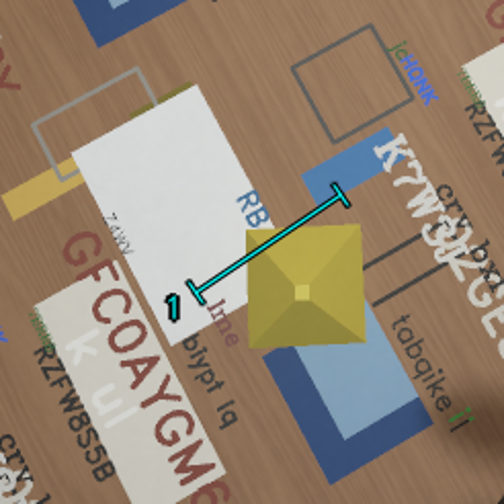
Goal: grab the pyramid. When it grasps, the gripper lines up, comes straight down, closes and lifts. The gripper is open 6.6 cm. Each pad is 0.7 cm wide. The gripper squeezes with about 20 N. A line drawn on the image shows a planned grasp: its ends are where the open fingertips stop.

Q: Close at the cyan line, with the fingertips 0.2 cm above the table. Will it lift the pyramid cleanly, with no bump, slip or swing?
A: No
